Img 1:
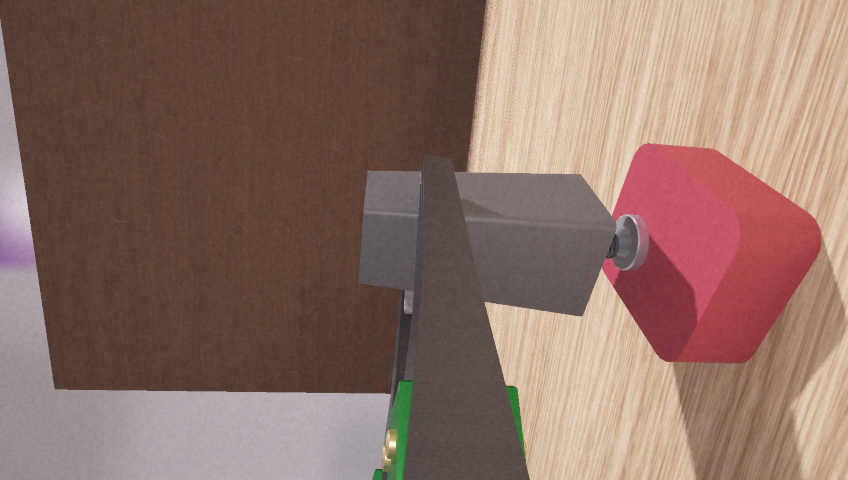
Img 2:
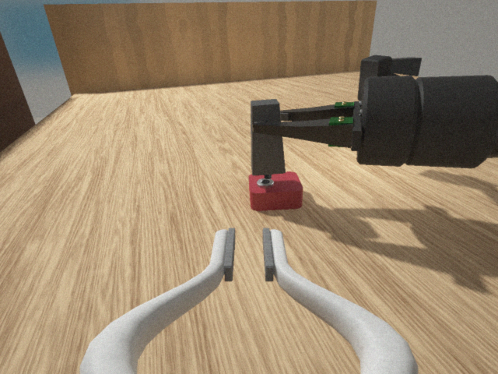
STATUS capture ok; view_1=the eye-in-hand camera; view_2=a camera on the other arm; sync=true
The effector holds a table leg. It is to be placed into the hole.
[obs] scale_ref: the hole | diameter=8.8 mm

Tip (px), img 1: (613, 246)
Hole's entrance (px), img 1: (623, 242)
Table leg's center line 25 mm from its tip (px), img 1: (533, 239)
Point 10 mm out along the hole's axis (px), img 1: (592, 240)
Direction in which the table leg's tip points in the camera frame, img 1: [0.99, 0.08, 0.11]
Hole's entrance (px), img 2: (265, 181)
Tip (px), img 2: (267, 177)
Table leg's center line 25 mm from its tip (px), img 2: (266, 154)
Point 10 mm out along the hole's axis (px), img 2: (265, 172)
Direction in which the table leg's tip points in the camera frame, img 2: [0.07, 0.89, 0.45]
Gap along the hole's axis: 4 mm
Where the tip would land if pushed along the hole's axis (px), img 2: (268, 181)
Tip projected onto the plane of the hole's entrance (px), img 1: (627, 246)

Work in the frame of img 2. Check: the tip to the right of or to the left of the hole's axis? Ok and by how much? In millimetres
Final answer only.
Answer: 3 mm right

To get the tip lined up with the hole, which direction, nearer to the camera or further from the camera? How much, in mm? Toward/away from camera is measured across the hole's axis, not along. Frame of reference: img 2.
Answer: 0 mm

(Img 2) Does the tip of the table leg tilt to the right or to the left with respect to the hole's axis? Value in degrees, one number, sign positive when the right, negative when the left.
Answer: +2

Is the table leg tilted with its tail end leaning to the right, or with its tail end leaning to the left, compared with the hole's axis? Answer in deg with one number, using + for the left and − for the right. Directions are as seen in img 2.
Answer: +2

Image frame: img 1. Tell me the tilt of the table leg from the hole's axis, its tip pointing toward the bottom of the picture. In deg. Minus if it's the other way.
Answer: +2

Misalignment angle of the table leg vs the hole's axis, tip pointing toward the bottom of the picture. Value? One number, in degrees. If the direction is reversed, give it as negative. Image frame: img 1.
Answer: +2

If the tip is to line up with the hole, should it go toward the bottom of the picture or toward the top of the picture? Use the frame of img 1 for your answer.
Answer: Up

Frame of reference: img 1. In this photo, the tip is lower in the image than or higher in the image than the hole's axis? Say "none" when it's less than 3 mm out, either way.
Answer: none

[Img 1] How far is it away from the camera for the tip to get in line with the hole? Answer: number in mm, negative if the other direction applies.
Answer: +2

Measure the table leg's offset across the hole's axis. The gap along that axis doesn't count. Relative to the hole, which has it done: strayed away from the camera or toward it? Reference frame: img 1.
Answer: toward
